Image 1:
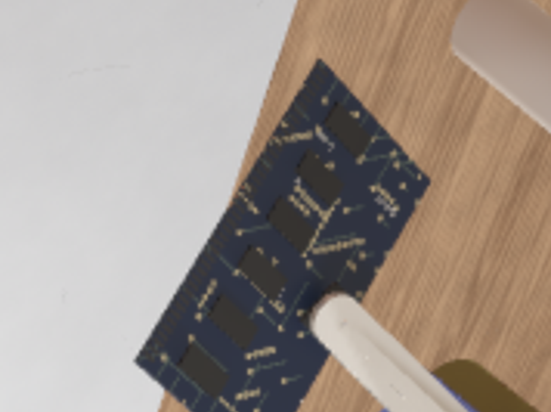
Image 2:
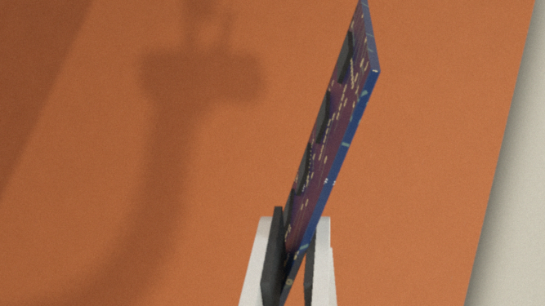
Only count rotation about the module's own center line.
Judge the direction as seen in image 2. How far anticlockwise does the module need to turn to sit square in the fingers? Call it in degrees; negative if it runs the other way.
+20
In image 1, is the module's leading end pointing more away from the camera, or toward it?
Toward
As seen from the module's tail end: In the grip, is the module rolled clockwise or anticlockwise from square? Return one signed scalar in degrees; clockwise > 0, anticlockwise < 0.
+20
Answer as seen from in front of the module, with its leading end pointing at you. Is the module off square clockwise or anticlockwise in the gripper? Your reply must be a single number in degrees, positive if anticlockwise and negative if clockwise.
+20
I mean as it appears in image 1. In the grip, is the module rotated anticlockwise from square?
Yes
